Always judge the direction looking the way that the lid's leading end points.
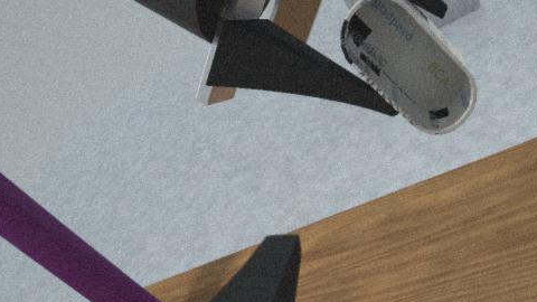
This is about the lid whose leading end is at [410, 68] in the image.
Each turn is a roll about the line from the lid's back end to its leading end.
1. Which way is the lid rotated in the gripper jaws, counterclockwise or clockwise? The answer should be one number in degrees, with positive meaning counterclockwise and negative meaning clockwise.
+19

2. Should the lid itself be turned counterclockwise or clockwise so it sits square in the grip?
clockwise
